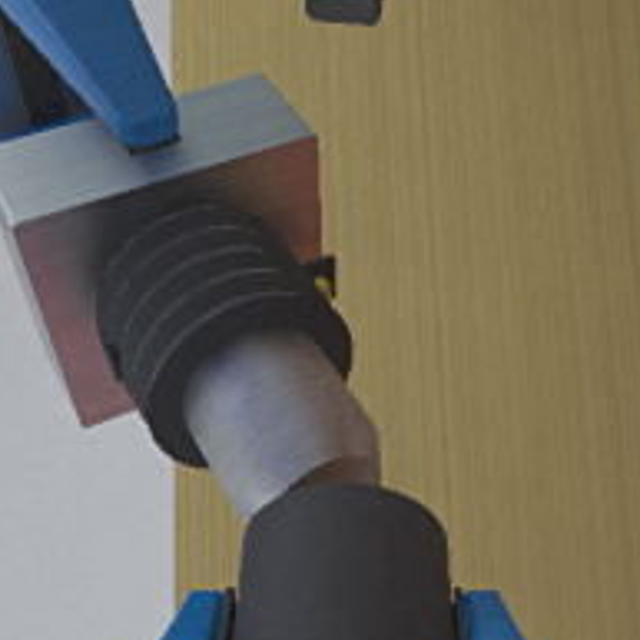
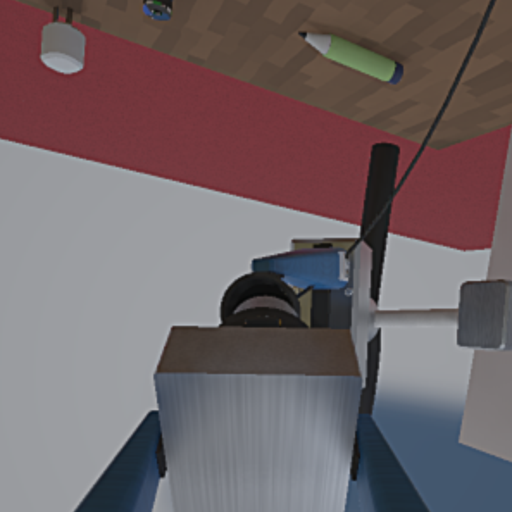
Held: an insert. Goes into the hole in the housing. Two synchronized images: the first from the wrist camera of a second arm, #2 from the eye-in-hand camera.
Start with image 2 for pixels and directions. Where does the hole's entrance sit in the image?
(258, 311)

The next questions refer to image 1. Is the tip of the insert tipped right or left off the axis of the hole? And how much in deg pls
29 degrees right

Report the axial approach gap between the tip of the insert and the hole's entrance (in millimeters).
7.4

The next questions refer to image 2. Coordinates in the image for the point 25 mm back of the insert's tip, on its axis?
(264, 350)

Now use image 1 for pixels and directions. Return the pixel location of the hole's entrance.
(345, 549)

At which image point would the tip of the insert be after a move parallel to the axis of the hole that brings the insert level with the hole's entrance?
(326, 536)

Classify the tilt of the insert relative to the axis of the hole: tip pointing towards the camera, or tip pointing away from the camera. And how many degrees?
2 degrees away

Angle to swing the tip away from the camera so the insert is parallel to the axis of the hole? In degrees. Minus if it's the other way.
-2

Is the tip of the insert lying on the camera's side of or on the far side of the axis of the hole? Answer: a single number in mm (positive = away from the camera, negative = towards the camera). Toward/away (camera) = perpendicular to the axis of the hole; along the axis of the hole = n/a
-3.3

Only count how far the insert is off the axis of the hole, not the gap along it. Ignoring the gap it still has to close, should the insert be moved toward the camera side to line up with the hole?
No

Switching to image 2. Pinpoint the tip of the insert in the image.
(265, 319)

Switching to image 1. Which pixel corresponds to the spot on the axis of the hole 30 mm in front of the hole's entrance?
(347, 418)

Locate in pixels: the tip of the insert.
(327, 501)

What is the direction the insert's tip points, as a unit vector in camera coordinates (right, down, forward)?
[0.48, 0.72, -0.50]

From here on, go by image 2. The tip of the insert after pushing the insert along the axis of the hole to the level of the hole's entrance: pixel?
(266, 319)

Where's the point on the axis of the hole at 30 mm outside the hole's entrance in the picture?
(252, 310)

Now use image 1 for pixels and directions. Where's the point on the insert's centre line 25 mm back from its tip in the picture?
(264, 403)
